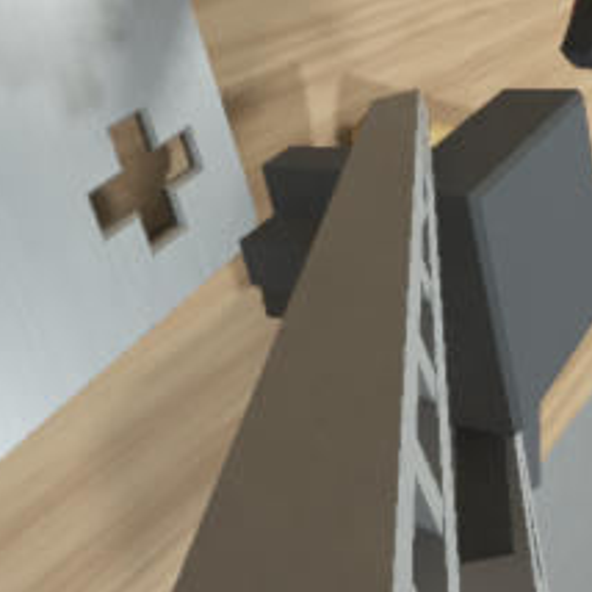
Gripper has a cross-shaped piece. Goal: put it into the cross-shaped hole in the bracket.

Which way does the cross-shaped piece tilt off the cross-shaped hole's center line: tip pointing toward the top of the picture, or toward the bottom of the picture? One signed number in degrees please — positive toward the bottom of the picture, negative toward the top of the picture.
0
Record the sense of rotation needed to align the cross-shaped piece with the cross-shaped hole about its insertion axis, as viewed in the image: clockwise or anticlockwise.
anticlockwise
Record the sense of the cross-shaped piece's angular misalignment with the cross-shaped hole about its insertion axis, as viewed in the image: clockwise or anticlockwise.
clockwise
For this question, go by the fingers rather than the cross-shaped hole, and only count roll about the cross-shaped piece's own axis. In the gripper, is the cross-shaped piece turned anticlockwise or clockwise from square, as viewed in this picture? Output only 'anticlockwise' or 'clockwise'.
clockwise
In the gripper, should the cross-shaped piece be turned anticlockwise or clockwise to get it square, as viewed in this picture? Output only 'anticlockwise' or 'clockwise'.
anticlockwise
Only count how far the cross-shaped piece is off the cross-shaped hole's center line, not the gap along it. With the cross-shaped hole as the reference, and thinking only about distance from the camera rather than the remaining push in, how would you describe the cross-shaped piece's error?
Closer to the camera than the target
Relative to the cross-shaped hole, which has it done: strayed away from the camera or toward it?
toward
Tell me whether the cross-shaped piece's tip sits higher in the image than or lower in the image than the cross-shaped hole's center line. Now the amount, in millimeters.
Lower, 5 mm
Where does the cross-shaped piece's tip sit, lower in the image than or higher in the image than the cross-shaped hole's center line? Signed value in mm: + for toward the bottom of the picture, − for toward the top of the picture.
5
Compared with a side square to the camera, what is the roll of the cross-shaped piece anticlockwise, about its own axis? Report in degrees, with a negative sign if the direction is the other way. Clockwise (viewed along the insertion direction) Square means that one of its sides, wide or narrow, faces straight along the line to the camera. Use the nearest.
32
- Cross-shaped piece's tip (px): [294, 224]
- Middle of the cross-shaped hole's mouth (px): [149, 180]
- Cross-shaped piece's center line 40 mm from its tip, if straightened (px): [515, 249]
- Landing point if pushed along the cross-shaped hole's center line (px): [128, 206]
